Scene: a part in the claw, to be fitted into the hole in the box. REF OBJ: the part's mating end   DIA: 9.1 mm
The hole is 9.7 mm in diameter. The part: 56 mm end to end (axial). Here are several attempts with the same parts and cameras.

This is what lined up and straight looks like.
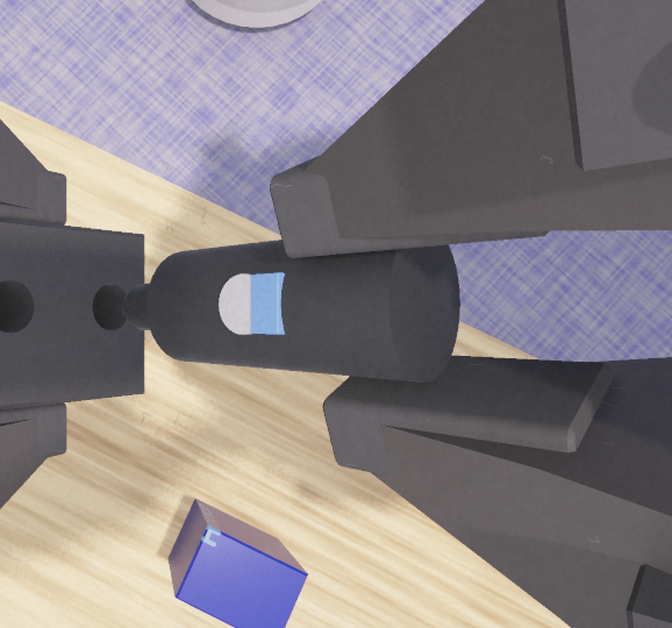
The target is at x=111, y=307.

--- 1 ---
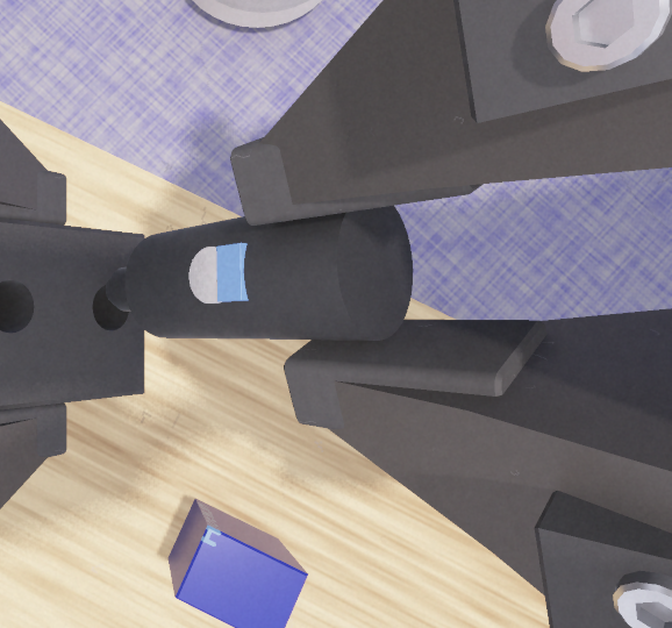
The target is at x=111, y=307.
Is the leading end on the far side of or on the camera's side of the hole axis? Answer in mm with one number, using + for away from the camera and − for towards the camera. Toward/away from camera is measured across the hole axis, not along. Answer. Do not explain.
+1
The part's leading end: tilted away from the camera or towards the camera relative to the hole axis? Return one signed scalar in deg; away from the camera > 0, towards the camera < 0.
+1

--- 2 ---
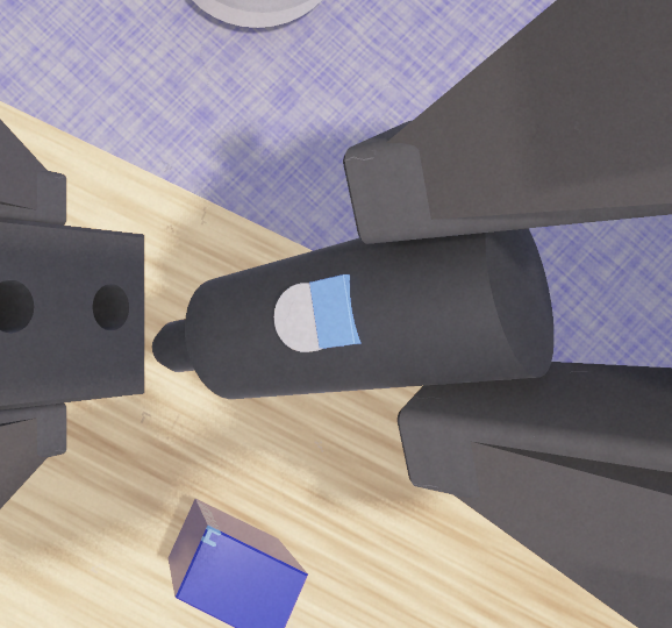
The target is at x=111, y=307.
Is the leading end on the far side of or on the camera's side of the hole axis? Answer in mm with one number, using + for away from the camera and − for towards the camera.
-2
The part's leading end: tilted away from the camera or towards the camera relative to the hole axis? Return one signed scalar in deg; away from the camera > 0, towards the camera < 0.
-1

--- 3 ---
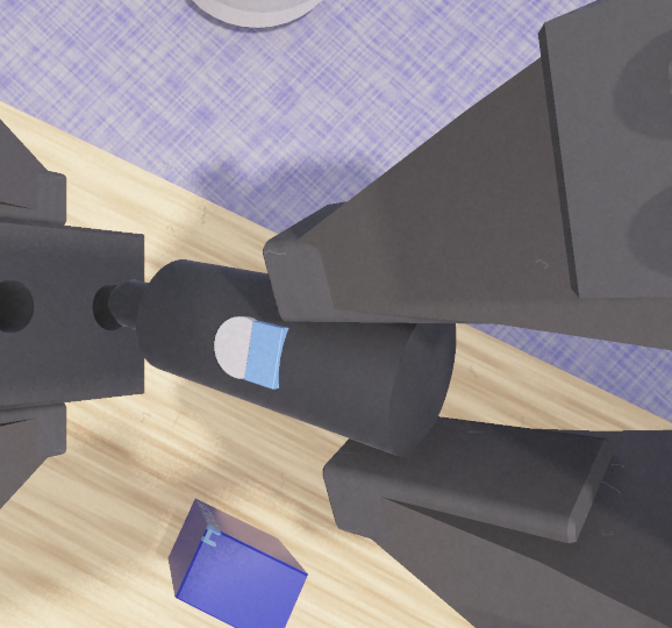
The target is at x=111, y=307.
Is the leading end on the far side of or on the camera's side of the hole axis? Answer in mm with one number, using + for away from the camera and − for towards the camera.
-4
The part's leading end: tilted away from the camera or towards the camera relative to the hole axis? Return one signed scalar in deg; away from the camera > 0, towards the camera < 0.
-4

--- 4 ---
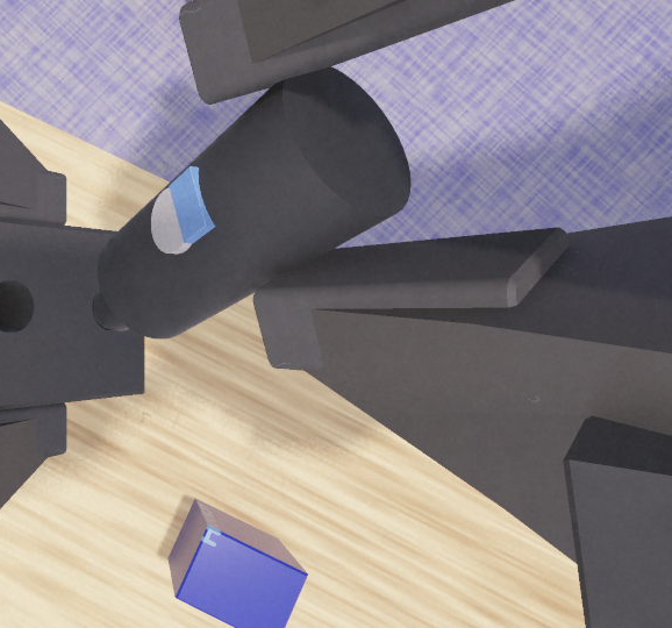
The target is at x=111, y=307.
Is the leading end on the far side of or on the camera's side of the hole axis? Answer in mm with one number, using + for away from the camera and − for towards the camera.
-8
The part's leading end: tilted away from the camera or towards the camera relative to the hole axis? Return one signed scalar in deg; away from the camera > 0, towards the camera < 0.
+7

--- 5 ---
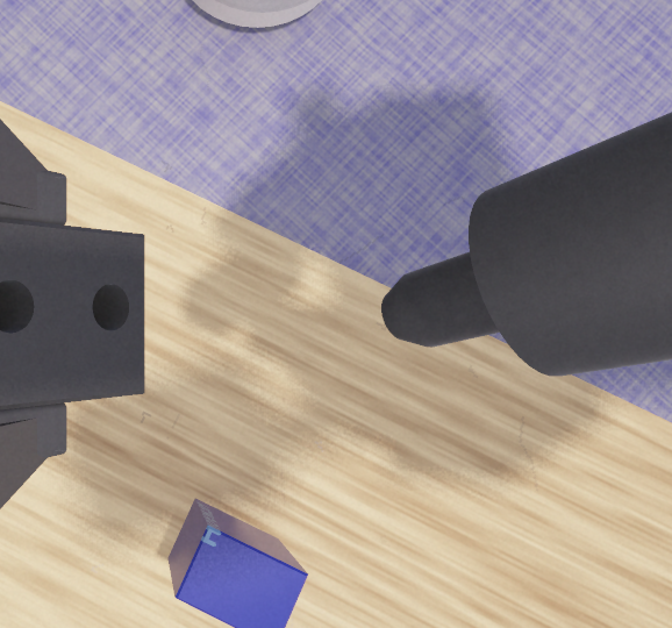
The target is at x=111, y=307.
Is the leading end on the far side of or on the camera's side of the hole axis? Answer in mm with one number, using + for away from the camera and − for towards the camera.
-4
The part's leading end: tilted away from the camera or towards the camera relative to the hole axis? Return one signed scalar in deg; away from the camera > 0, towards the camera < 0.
+8

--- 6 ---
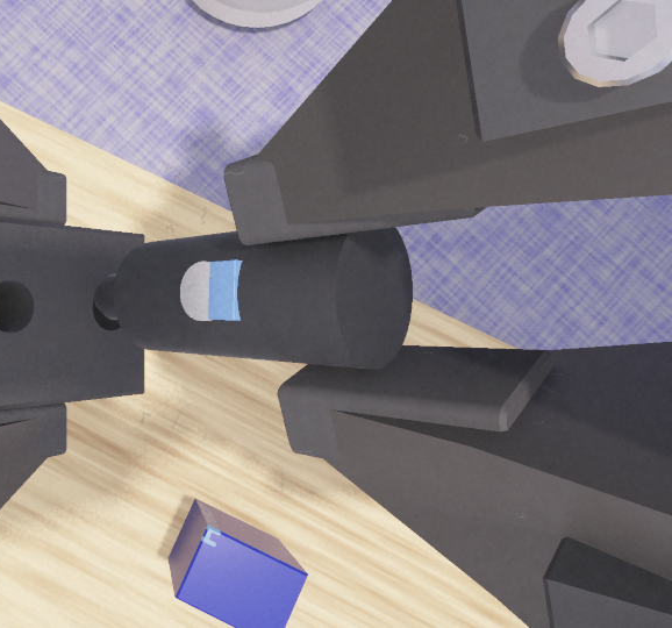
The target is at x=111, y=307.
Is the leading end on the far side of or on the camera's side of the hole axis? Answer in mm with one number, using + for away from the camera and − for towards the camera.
-3
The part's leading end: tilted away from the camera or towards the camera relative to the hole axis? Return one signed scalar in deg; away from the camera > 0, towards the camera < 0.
0

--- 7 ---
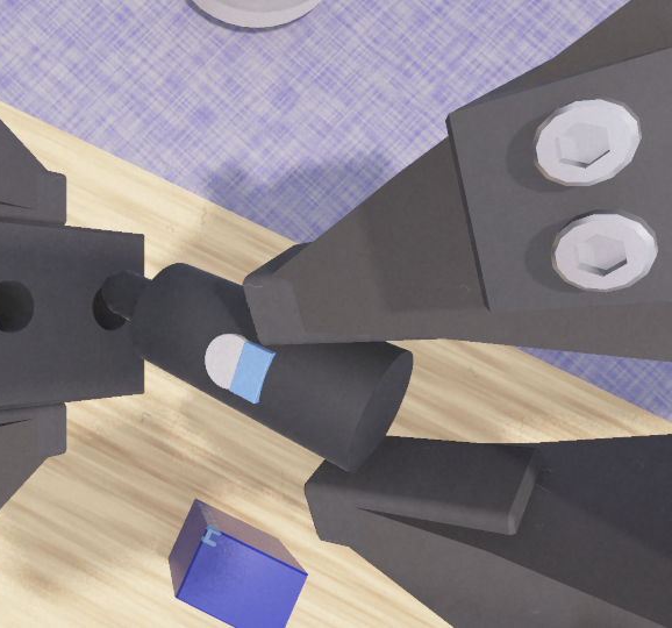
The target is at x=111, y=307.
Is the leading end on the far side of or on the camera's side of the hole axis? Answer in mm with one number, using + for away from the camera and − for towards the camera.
-1
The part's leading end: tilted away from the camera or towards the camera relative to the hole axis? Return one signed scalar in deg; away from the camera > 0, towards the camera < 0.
-9
